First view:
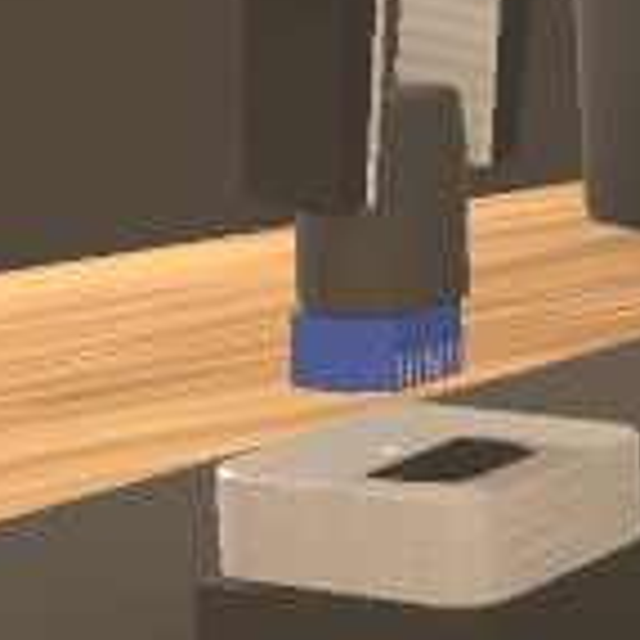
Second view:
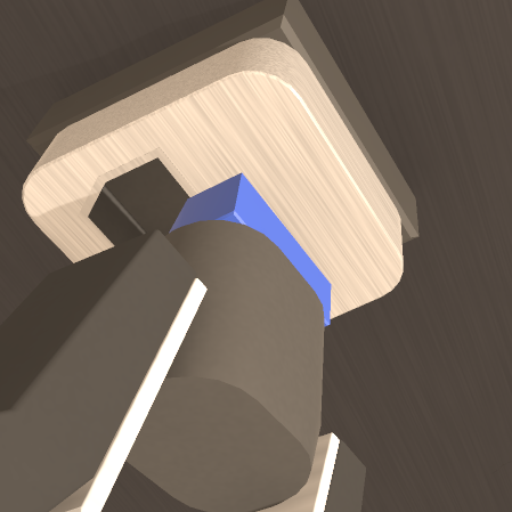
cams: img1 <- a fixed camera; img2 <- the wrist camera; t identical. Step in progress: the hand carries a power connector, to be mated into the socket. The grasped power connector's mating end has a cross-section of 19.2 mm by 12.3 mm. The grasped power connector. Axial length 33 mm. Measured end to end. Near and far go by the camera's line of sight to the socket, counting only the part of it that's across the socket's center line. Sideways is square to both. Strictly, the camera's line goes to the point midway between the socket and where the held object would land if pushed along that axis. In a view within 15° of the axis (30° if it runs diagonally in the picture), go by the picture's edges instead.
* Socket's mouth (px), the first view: (457, 461)
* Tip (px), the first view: (385, 378)
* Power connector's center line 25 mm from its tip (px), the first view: (380, 159)
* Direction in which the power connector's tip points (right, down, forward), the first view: [0.02, 1.00, 0.07]
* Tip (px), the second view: (246, 250)
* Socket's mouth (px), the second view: (164, 236)
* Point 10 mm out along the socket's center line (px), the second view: (148, 280)
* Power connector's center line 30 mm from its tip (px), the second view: (217, 430)
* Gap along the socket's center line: 7.9 mm
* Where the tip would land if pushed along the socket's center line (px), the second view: (253, 218)
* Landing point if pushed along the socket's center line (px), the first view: (389, 446)
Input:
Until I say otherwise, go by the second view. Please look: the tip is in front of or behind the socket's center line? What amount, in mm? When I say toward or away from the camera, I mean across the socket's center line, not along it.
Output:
In front, 6.7 mm
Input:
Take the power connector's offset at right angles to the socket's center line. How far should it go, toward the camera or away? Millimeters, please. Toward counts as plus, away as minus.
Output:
-6.7 mm
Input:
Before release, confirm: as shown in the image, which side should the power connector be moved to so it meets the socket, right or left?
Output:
Left
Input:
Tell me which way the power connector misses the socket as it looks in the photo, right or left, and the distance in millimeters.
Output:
Right, 9.8 millimeters
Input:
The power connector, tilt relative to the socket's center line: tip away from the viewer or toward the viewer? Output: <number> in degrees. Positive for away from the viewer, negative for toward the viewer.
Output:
-2
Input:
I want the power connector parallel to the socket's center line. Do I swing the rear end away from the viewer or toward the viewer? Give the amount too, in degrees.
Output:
Toward, 2 degrees
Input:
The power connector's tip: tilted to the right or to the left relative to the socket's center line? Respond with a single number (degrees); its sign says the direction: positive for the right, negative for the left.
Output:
-2
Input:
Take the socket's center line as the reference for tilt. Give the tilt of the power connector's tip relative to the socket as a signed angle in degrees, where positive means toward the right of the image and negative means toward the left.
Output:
-2°
